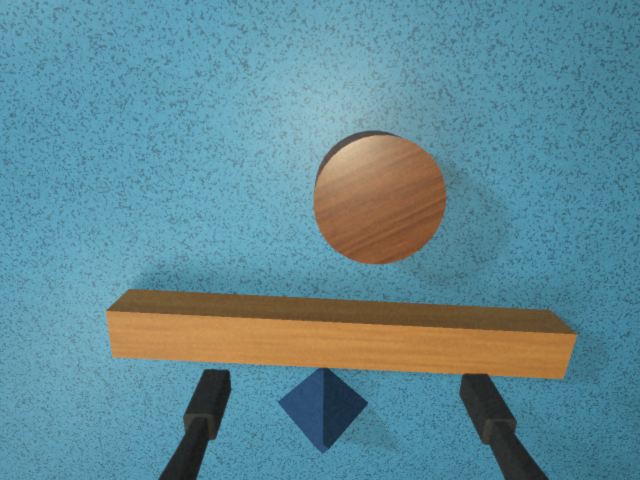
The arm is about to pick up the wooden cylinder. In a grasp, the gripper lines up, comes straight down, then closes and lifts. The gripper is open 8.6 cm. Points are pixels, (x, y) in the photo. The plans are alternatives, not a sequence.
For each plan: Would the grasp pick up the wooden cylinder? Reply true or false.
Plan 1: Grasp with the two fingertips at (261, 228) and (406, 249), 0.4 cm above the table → false
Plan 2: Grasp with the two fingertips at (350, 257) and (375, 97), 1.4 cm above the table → true
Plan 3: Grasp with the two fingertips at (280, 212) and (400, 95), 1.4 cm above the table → false
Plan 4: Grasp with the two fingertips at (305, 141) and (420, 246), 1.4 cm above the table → true
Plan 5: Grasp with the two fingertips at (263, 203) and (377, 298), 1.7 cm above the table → false
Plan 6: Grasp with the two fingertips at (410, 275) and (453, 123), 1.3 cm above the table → false
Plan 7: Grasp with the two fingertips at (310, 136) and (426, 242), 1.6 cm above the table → true
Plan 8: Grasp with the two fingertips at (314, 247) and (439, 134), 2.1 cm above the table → true
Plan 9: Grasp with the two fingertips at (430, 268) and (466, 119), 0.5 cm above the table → false
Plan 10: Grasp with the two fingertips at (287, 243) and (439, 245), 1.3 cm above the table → false
